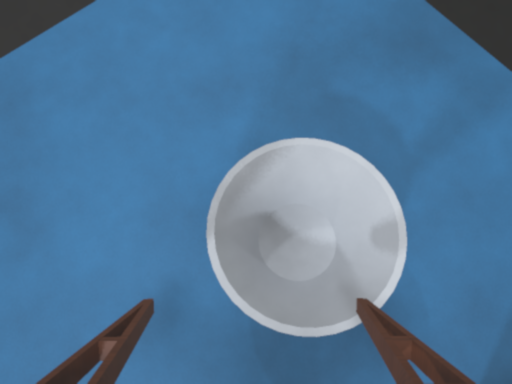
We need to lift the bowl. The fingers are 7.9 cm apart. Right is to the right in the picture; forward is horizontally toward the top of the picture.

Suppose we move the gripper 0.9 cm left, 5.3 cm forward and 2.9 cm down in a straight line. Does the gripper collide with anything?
No.
